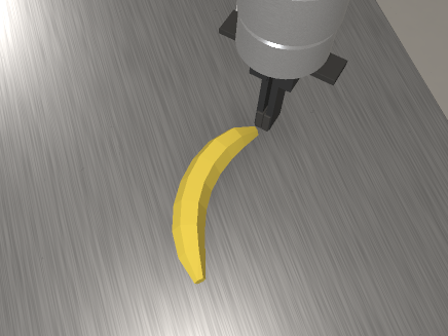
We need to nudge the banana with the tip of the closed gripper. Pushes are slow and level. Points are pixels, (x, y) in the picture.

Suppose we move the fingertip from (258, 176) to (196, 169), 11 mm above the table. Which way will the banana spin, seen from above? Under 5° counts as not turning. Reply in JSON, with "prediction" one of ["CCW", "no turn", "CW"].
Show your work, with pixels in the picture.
In the picture, it goes mostly left.
The center of mass is at (204, 189).
The push's line passes above the center of mass.
Pushing left, above the center of mass, turns it counterclockwise.
Answer: {"prediction": "CCW"}
